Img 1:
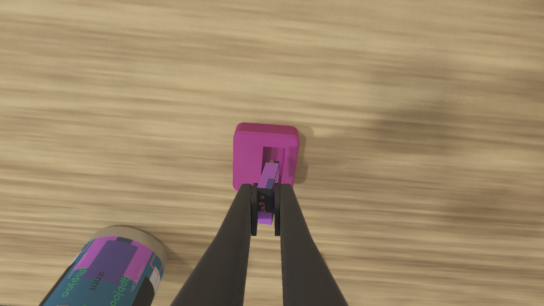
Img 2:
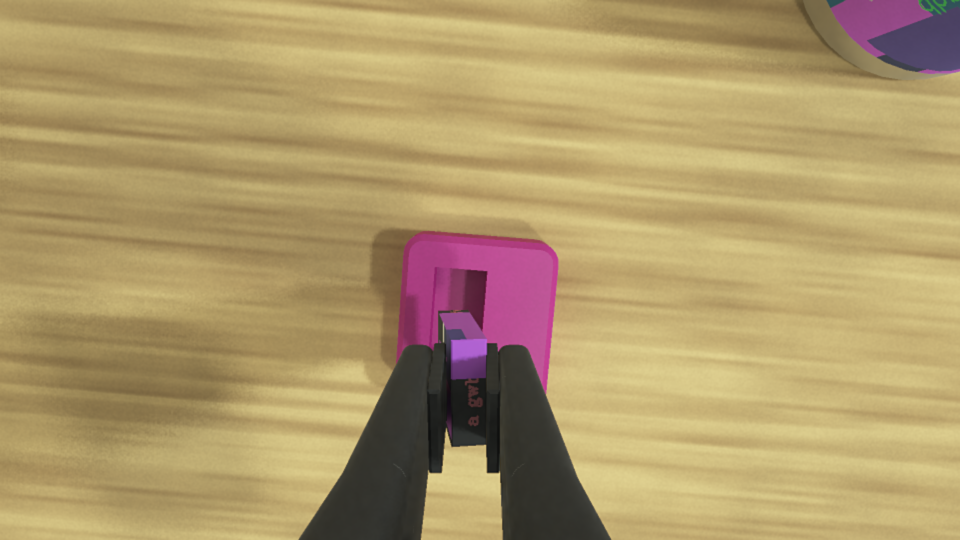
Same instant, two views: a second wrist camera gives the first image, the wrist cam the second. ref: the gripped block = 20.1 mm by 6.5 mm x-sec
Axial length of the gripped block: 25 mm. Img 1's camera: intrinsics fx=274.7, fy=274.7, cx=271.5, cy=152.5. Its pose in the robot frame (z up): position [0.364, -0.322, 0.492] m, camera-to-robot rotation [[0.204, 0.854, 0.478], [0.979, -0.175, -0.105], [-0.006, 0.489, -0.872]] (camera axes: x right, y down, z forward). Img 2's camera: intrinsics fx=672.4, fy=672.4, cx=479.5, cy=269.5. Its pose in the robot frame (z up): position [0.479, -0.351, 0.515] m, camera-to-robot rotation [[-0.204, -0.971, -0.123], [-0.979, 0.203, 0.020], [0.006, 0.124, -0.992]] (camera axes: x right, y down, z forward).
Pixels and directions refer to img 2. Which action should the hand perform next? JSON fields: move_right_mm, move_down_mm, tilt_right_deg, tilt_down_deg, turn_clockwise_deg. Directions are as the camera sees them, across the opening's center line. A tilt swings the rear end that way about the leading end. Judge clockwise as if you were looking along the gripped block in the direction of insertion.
{"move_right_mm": 0.4, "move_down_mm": -3.8, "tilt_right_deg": -9, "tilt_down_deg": -2, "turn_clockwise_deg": 5}
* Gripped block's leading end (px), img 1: (273, 177)
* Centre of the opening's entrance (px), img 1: (272, 167)
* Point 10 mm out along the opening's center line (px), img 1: (272, 176)
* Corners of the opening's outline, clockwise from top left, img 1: (263, 146), (285, 148), (281, 186), (260, 184)
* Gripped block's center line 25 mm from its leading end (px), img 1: (264, 207)
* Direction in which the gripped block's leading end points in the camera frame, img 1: [0.16, -0.46, 0.88]
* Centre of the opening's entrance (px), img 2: (456, 323)
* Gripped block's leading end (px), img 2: (453, 355)
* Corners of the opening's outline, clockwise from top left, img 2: (434, 266), (487, 271), (478, 378), (426, 374)
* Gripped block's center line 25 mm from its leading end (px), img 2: (469, 393)
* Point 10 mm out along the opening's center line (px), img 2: (455, 332)
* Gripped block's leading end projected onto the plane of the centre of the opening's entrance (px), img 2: (455, 338)
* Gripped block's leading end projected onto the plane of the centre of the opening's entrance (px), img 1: (273, 161)
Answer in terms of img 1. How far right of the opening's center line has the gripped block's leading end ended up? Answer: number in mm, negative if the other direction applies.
+0.4
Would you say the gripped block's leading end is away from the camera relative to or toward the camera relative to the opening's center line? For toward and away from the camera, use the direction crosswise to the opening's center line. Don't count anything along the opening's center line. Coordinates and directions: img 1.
Toward
